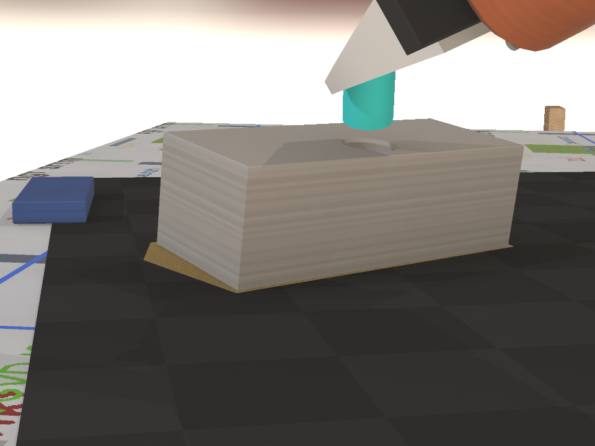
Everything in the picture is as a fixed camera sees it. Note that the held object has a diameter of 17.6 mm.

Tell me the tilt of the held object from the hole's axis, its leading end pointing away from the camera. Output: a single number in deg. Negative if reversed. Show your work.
If it were straight, the held object would be seen about 80° from end-on
It's seen about 65° from end-on
Its rear end leans 80 - 65 = 15° closer to the camera, so its leading end points farther from the camera
Answer: 15
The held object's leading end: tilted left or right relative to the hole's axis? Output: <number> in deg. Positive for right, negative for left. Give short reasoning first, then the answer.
Leading end at (367, 119)
10 mm back along its center line: (368, 92)
If it were straight, that would be at (371, 90)
The difference has a component of 2.2 px left
At about 2.94 px/mm, that's 2.2 / 2.94 = 0.7 mm
Its rear end leans asin(0.7 / 10) = 4° that way, so its leading end points right
Answer: 4
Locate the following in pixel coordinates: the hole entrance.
(369, 144)
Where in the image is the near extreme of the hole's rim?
(369, 149)
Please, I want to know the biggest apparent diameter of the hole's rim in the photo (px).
51 px
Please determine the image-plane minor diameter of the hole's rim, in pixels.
10 px
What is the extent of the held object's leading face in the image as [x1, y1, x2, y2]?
[342, 108, 393, 130]
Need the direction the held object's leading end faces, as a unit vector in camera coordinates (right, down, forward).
[0.00, 0.86, 0.51]
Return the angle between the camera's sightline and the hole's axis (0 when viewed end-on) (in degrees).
79°
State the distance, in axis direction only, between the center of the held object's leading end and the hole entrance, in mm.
8.8 mm
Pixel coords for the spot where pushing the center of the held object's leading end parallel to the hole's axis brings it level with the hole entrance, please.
(364, 144)
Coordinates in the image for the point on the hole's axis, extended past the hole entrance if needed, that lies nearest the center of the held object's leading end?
(372, 119)
